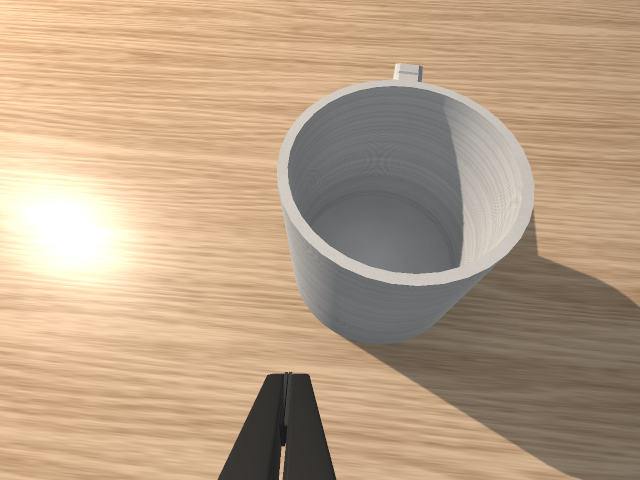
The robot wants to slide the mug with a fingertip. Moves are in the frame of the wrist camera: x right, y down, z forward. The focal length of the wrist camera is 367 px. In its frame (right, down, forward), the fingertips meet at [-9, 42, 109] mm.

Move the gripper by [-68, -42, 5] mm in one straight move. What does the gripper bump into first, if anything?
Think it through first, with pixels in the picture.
Path of the gripper's tip: [289, 381] to [73, 241]
Height above the table: 56 mm to 71 mm
Nothing is in the way.
Answer: Nothing

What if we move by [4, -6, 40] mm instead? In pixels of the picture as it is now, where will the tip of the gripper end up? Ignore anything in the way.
[308, 328]

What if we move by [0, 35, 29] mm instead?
[295, 444]

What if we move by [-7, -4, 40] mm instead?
[279, 333]
